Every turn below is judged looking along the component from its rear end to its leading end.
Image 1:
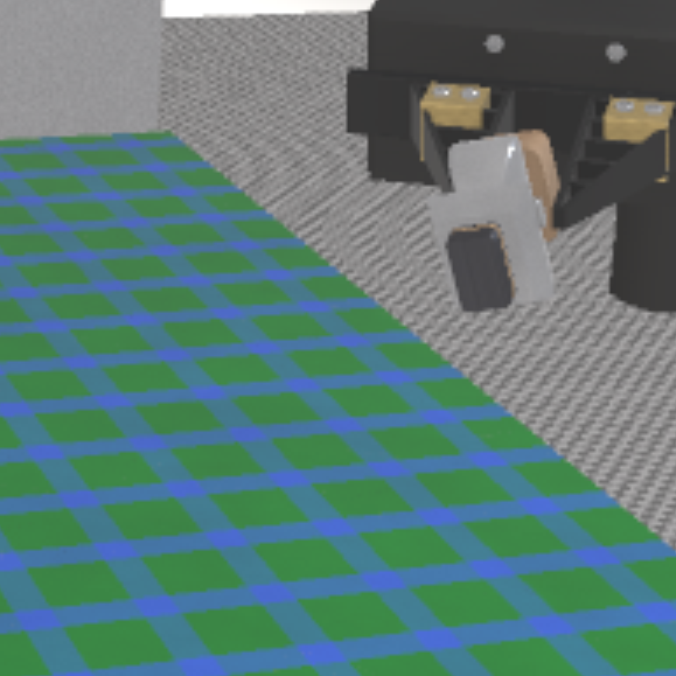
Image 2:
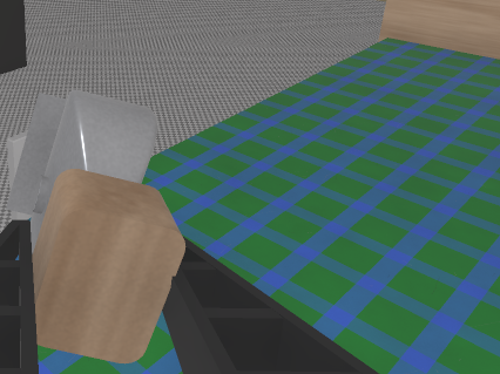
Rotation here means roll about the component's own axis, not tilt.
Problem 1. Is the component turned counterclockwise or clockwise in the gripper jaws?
Clockwise
